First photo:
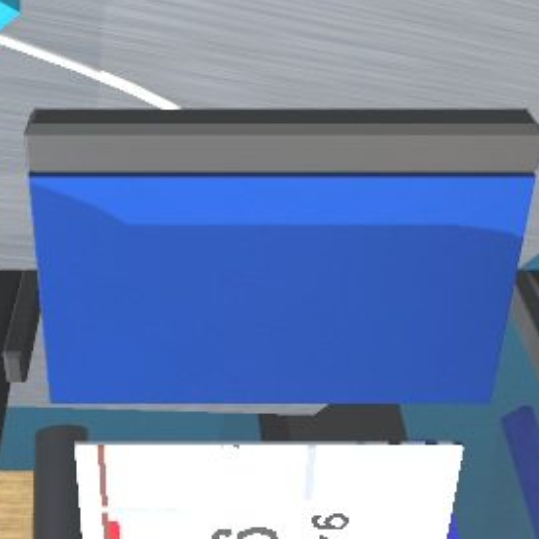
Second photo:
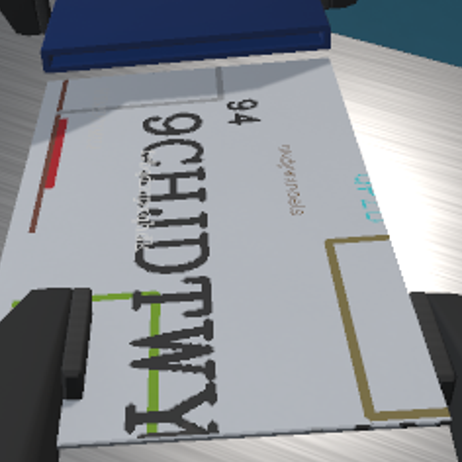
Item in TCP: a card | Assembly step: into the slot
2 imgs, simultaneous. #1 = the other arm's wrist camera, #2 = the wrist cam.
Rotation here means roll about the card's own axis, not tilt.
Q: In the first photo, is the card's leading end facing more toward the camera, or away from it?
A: Toward
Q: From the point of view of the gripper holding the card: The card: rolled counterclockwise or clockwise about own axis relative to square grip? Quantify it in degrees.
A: 6° counterclockwise
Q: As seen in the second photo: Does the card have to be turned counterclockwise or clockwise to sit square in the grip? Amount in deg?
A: 6° clockwise
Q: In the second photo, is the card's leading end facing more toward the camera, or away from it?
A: Away
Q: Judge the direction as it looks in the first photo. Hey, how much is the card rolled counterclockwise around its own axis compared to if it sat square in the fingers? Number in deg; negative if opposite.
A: -6
